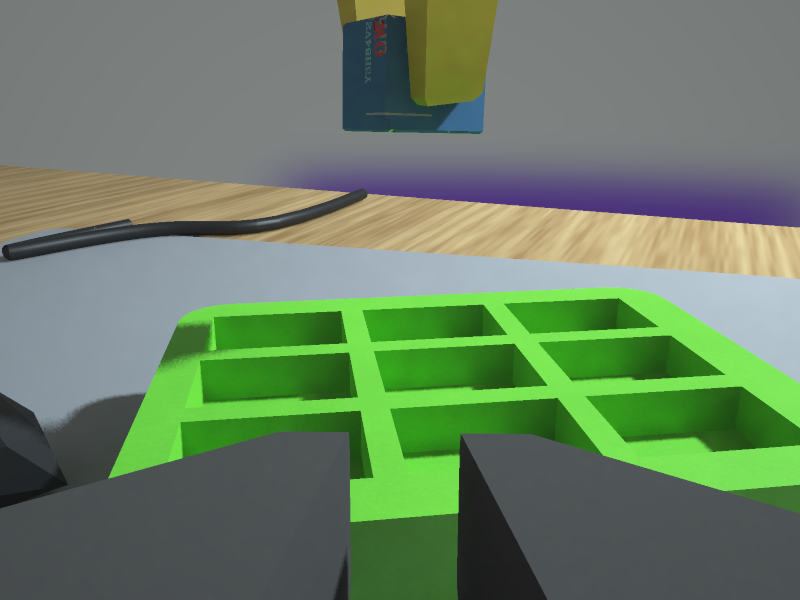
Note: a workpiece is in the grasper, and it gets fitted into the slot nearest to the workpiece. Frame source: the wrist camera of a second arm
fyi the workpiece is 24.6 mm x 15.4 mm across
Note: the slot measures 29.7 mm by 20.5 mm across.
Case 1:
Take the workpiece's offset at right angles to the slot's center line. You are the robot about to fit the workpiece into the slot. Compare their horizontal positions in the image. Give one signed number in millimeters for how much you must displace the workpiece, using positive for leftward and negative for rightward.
-4.5 mm
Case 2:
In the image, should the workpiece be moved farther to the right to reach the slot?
Yes
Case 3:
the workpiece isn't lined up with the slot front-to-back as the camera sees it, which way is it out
forward, toward the camera
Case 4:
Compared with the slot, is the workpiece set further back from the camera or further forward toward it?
Further forward
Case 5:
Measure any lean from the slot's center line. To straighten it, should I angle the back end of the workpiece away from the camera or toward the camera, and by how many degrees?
Toward the camera, 5 degrees
